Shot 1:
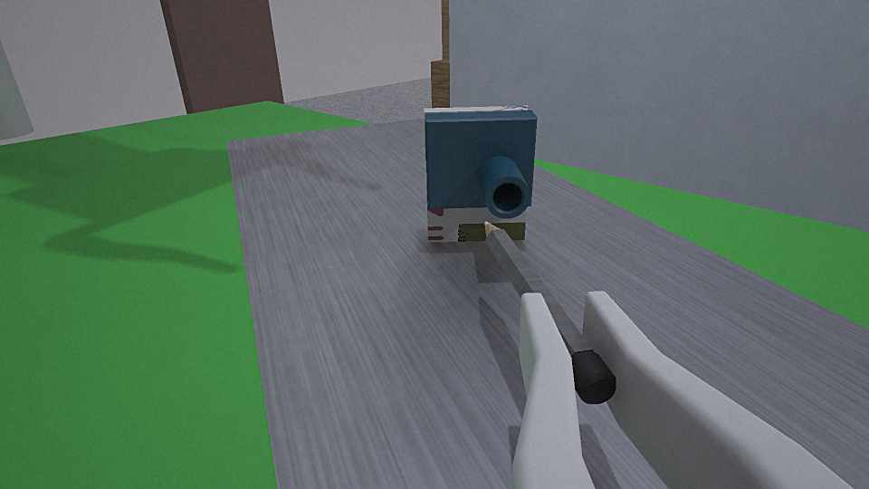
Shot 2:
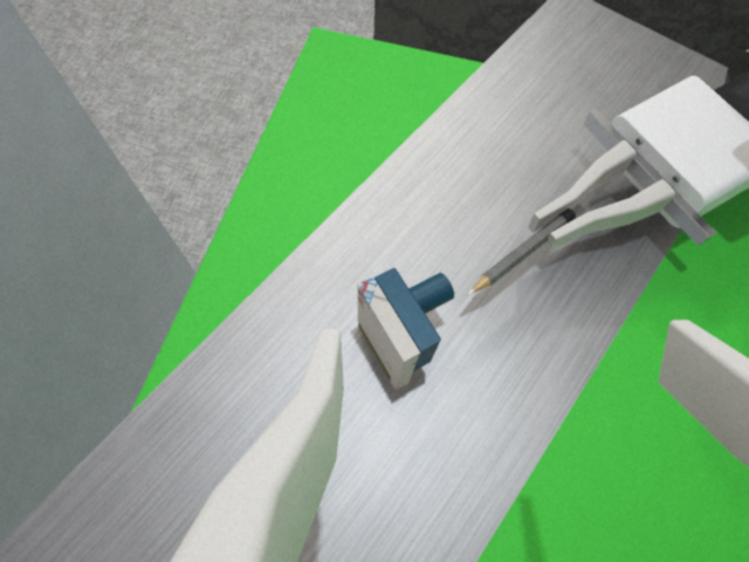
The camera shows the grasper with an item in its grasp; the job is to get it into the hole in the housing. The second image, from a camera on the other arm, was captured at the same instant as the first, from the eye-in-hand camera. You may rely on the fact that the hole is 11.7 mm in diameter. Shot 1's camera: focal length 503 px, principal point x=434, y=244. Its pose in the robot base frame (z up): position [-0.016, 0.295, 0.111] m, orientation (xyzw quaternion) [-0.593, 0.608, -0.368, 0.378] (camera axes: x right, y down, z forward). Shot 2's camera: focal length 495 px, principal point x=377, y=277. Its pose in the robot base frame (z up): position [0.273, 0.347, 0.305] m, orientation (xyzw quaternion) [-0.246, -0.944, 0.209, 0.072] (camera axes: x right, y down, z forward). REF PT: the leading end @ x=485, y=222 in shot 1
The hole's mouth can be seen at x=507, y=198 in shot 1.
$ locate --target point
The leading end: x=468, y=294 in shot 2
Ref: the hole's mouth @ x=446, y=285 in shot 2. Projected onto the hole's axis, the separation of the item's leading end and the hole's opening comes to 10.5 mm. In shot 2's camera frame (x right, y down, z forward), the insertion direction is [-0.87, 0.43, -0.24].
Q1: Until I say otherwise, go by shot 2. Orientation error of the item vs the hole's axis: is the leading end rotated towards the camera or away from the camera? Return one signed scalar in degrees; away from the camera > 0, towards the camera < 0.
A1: -2

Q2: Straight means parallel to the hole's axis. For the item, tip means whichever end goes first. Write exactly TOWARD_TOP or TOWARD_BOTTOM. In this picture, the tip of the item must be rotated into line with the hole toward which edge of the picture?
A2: TOWARD_TOP

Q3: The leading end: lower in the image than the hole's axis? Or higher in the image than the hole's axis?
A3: lower

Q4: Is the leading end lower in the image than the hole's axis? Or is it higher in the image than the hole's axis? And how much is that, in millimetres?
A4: 11 mm lower

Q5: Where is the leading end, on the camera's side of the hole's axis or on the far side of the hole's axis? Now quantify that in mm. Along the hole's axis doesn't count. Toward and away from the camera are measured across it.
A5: 3 mm to the far side

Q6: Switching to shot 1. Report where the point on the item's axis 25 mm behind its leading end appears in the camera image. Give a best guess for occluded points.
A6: x=505, y=251

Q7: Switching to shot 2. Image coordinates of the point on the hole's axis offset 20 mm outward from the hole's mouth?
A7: x=473, y=271

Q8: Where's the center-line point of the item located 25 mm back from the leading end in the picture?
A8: x=497, y=271

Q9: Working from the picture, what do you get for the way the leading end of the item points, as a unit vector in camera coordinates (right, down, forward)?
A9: [-0.78, 0.56, -0.29]

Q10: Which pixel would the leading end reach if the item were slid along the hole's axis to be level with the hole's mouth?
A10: x=453, y=302

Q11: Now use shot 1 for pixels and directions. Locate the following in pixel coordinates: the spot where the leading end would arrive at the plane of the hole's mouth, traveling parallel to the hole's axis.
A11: x=483, y=211

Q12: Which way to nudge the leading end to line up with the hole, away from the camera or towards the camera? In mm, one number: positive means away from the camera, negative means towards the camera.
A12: -2

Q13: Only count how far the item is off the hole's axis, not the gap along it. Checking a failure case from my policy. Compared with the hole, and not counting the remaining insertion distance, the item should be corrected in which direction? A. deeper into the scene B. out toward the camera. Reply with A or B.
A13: B
